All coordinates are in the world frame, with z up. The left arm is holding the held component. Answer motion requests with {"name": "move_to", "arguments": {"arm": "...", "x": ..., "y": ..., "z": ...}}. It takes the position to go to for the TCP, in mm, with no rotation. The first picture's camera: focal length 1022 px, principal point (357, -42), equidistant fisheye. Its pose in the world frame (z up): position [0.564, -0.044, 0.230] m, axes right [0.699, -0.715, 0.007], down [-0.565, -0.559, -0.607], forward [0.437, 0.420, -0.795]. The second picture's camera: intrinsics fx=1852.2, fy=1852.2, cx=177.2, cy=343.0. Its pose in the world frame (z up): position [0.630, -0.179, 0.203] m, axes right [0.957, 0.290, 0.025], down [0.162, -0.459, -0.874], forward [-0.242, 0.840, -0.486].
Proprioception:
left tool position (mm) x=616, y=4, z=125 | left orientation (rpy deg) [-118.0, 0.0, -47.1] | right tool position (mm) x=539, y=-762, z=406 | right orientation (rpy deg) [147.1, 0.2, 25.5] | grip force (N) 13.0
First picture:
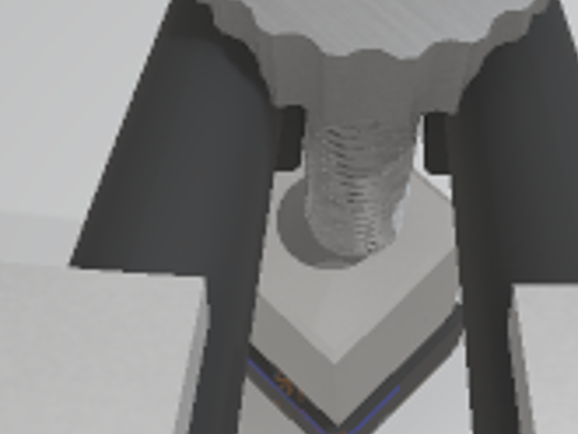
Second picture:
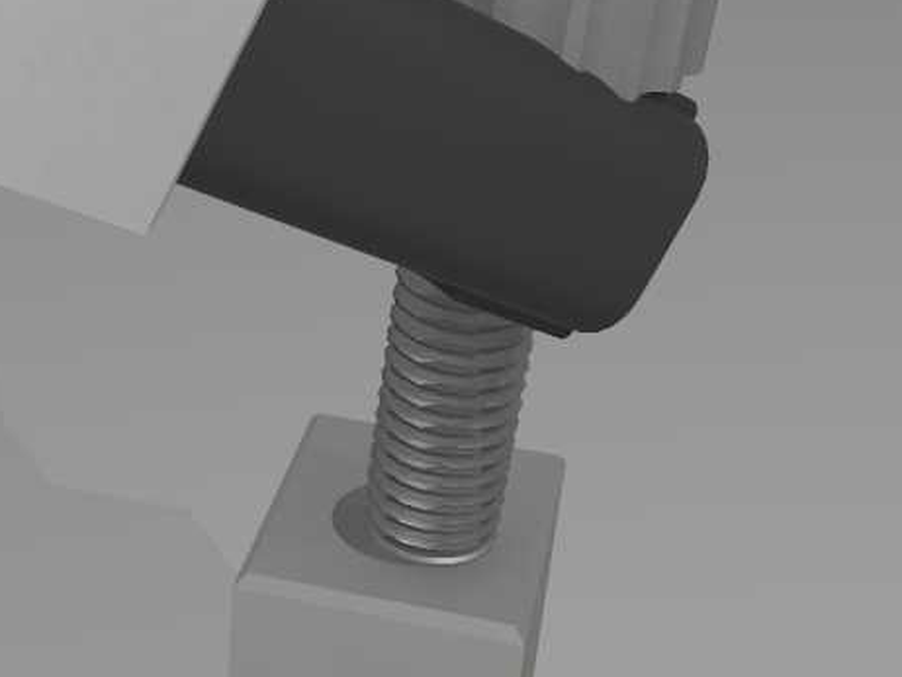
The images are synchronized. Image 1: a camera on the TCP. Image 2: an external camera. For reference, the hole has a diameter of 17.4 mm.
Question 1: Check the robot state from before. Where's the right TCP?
x=539, y=-762, z=406

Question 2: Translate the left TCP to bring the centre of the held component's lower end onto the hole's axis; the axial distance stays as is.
{"name": "move_to", "arguments": {"arm": "left", "x": 613, "y": 6, "z": 125}}
